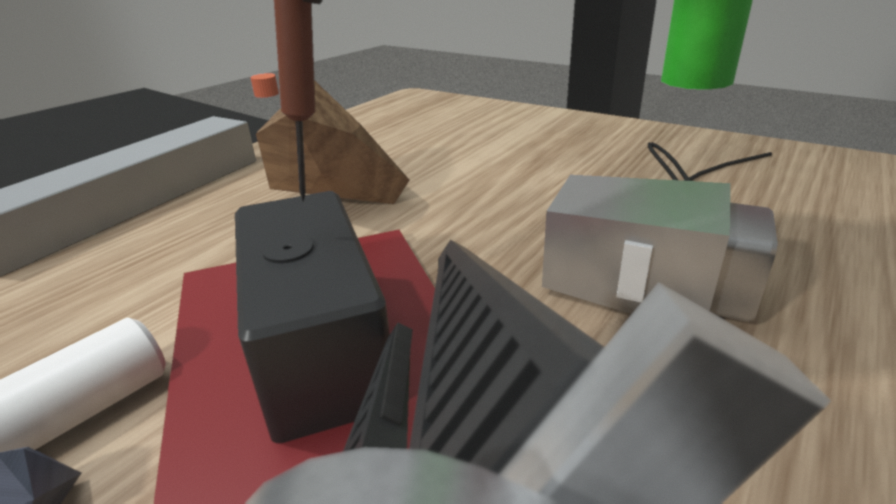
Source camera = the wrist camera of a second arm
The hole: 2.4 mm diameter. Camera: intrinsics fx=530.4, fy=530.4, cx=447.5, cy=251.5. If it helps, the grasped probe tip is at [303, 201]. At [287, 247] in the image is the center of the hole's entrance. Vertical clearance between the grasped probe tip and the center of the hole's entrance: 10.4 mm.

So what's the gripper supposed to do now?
Swing the grasped probe's rear end 7° left, pivoting on its tip. Move the grasped probe 7 mm left and 6 mm towards the camera. Then slide it straight in.
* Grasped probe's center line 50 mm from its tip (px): [293, 16]
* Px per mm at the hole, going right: 3.6
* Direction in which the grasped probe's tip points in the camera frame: [-0.08, 0.88, 0.47]
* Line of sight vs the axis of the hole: 62°
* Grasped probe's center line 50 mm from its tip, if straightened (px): [266, 16]
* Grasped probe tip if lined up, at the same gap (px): [280, 214]
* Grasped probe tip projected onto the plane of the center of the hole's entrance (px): [309, 232]
